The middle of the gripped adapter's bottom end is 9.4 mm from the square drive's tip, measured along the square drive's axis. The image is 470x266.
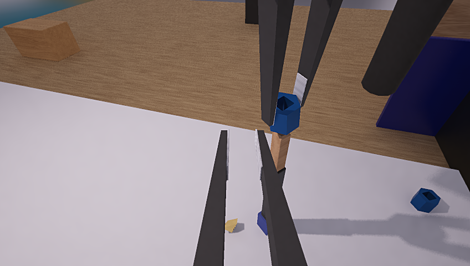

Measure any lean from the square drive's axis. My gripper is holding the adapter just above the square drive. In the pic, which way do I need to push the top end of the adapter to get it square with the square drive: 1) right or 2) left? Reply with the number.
1

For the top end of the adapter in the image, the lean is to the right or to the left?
left

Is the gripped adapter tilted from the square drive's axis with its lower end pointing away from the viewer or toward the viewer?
away

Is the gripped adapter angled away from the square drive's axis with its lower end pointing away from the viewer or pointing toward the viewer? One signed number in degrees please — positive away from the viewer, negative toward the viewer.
10
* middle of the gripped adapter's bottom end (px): (282, 123)
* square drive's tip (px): (281, 132)
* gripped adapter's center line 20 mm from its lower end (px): (283, 107)
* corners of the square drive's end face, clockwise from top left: (273, 131), (282, 127), (290, 133), (281, 137)
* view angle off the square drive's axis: 49°
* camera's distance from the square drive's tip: 21.6 cm
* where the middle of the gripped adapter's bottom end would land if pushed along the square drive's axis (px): (281, 130)
